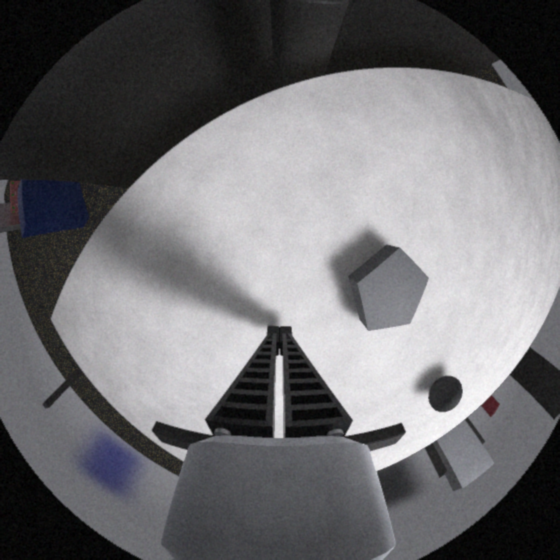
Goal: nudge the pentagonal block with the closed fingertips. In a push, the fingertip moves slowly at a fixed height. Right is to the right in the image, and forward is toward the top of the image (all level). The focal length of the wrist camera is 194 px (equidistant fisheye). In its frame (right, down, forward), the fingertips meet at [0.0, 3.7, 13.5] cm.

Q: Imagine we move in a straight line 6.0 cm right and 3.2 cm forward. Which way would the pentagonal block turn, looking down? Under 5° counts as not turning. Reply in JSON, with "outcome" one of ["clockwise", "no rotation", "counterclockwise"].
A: {"outcome": "clockwise"}
